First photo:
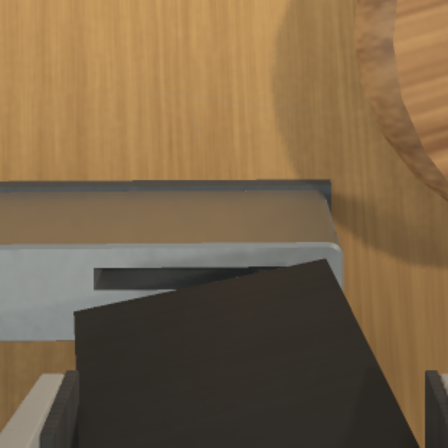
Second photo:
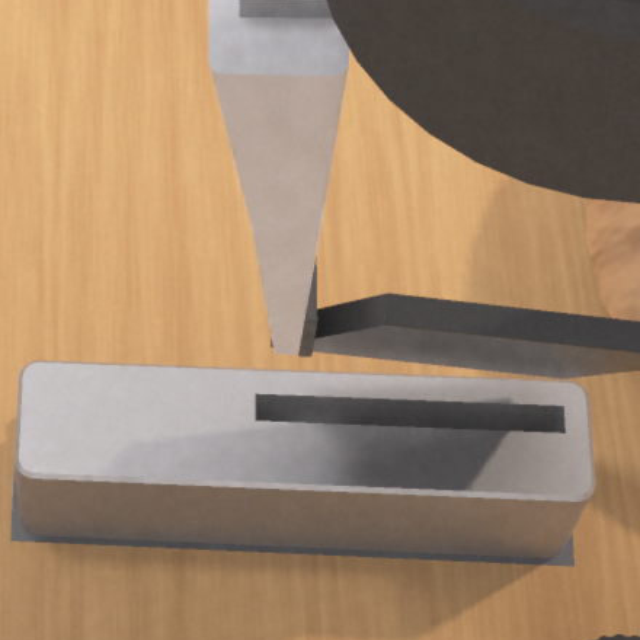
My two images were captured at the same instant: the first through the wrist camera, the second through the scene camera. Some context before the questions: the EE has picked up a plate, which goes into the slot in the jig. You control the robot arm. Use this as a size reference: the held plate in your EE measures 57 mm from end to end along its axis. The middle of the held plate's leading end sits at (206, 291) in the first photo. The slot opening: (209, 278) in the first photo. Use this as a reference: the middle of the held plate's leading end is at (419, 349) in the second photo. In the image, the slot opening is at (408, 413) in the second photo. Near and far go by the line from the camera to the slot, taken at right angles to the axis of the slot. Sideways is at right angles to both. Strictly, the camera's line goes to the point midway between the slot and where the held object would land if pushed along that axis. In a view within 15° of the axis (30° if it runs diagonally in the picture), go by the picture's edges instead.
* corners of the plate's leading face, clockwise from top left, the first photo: (73, 310), (325, 257), (323, 274), (74, 329)
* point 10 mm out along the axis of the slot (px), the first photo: (207, 301)
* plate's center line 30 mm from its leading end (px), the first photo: (242, 425)
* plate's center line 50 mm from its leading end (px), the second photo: (536, 330)
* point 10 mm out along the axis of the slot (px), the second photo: (415, 393)
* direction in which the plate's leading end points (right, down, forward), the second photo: [-0.18, 0.15, 0.97]
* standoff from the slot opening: 16.7 mm
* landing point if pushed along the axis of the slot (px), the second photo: (408, 384)
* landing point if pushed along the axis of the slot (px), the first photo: (210, 254)

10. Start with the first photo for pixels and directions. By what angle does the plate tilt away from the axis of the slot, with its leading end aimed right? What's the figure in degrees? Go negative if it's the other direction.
-17

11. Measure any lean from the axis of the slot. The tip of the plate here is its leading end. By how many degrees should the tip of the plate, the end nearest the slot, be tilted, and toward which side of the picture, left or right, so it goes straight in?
17° to the right

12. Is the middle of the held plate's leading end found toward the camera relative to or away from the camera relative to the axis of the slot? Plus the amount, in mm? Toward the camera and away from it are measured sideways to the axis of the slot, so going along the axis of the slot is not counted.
toward, 6.1 mm

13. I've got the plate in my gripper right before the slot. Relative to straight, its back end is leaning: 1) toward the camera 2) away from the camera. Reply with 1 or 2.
2

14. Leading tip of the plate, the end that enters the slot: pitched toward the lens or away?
Toward the lens

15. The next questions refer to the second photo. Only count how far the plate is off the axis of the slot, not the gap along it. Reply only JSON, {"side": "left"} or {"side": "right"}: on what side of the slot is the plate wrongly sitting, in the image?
{"side": "left"}

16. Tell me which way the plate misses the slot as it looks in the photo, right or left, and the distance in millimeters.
Left, 1.6 millimeters

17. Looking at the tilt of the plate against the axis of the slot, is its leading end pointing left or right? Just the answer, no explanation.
left

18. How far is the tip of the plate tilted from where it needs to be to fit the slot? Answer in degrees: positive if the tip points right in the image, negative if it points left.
-21°
